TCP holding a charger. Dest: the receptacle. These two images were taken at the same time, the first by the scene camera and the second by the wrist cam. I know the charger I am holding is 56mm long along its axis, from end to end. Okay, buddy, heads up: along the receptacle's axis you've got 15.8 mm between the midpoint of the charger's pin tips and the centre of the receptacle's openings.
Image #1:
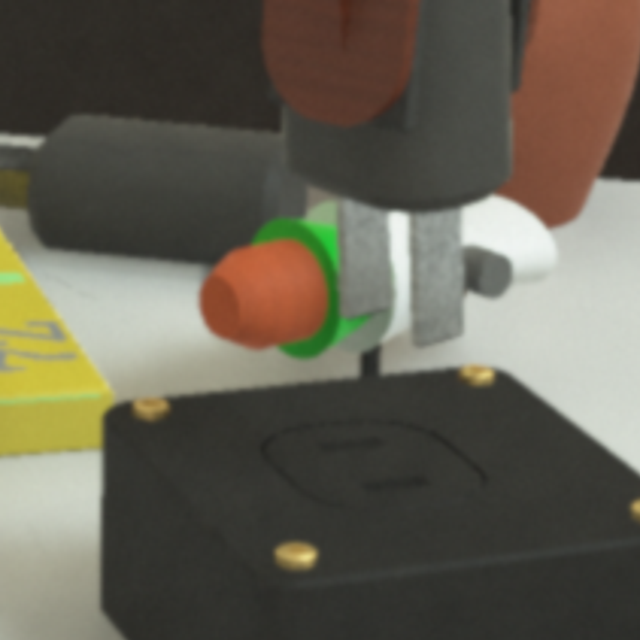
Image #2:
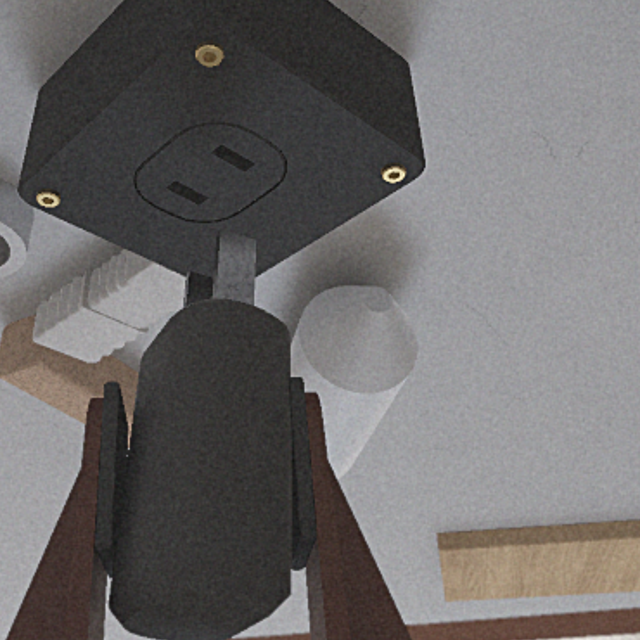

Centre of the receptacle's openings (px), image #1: [372, 464]
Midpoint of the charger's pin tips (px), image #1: [401, 327]
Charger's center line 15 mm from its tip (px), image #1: [398, 196]
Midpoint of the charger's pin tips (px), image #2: [220, 256]
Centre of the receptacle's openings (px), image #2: [209, 176]
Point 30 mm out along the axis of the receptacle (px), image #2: [203, 326]
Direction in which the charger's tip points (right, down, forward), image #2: [0.02, -0.75, 0.66]
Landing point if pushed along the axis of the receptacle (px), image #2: [222, 182]
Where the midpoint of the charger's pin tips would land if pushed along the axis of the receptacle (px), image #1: [395, 461]

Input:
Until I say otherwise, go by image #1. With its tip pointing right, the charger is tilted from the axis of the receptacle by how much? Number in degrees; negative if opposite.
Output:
+4

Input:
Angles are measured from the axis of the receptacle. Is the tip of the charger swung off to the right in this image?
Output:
Yes.

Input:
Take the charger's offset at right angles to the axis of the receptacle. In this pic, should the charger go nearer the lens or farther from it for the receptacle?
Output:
Nearer

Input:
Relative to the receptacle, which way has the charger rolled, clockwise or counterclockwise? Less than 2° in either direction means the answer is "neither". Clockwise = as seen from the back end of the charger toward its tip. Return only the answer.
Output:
Counterclockwise

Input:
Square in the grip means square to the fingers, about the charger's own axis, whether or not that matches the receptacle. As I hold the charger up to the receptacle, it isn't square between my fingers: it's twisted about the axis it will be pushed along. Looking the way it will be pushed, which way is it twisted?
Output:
Clockwise

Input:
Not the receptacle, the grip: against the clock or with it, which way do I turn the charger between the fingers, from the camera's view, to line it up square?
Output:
against

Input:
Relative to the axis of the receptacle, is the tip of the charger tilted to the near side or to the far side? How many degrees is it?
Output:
0°

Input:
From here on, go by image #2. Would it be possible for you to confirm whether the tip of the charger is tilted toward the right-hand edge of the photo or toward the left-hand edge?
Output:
It is tilted toward the right-hand edge.
